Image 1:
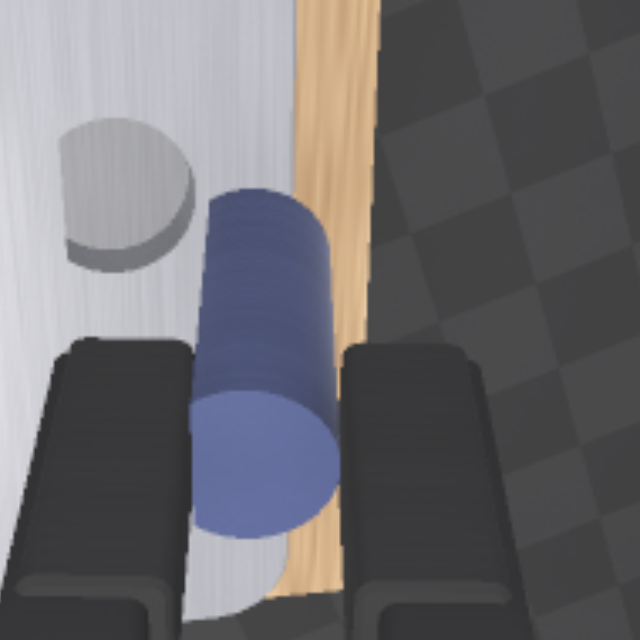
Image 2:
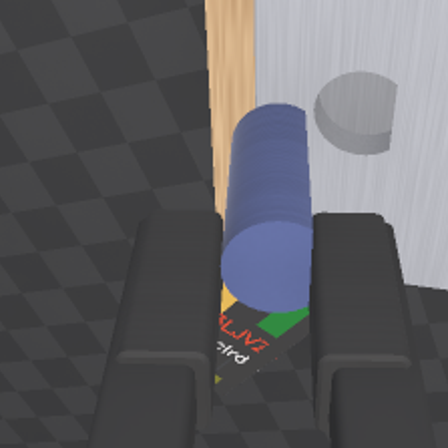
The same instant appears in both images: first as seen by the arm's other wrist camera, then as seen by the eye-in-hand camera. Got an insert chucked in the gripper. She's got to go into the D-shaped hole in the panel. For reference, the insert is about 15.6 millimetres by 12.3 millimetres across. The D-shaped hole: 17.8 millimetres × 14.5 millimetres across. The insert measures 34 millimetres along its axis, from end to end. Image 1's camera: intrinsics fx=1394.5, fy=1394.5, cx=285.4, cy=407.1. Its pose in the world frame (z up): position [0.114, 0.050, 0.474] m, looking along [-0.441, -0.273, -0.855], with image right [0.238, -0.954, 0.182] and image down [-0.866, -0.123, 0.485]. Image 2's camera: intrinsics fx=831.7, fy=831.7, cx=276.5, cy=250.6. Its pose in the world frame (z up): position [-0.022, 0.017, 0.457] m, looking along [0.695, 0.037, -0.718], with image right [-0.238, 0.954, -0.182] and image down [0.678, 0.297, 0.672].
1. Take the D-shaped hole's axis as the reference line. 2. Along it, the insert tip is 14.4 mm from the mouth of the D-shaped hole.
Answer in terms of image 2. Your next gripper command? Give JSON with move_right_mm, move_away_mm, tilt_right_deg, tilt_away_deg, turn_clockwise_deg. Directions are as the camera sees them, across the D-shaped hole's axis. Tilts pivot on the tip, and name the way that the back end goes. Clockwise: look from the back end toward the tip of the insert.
{"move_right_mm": 13.1, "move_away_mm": -0.3, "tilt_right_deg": -9, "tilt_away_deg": 9, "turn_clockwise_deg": 0}
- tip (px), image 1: [253, 257]
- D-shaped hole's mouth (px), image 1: [114, 197]
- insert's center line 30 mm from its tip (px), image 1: [247, 436]
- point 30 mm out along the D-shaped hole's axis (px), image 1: [140, 315]
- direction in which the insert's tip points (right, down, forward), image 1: [0.00, -0.59, 0.81]
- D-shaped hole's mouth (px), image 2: [362, 115]
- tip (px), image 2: [277, 145]
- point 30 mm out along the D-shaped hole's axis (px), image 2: [341, 222]
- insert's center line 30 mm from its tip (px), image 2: [277, 250]
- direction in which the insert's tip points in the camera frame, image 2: [0.00, -0.59, 0.81]
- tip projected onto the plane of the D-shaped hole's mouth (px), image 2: [292, 98]
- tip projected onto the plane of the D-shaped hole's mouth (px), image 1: [232, 205]

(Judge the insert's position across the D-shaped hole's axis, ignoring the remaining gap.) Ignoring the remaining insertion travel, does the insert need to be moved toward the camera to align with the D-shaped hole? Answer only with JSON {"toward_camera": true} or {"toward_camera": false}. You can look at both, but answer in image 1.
{"toward_camera": true}

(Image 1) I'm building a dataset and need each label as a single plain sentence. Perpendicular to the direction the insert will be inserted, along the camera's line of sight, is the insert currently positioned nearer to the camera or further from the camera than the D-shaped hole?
It is positioned further from the camera.

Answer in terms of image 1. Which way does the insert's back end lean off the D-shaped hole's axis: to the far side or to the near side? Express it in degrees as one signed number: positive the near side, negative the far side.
-4

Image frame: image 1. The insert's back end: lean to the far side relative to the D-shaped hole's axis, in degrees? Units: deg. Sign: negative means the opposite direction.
4
